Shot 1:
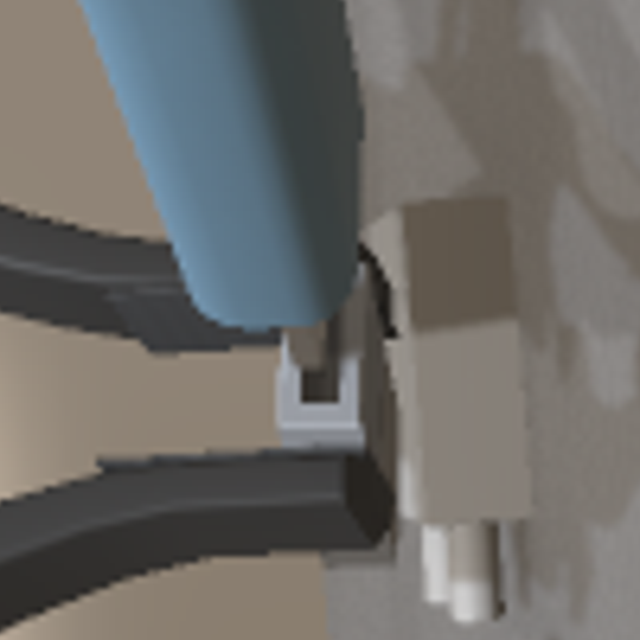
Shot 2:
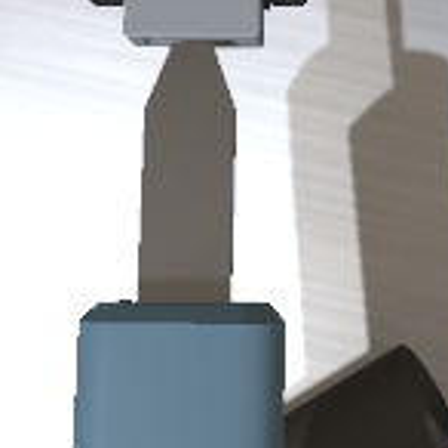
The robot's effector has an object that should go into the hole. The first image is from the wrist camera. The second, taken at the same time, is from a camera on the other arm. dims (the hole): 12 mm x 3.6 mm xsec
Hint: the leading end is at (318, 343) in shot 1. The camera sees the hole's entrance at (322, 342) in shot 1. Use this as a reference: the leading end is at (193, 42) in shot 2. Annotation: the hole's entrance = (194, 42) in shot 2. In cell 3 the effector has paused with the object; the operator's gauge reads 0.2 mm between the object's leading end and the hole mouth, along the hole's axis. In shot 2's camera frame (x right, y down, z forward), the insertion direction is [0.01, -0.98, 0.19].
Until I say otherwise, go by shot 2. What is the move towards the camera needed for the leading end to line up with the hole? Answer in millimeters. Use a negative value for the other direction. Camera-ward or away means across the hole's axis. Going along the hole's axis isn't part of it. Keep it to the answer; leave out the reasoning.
0
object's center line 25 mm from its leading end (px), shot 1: (287, 229)
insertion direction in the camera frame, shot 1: [0.06, 0.50, 0.87]
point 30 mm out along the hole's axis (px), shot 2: (186, 297)
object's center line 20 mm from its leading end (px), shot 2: (187, 211)
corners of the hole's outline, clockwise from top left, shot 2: (143, 39), (242, 40), (245, 45), (148, 44)
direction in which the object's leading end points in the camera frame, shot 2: [0.01, -0.98, 0.19]
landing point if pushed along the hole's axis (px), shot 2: (193, 41)
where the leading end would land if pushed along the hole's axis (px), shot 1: (318, 343)
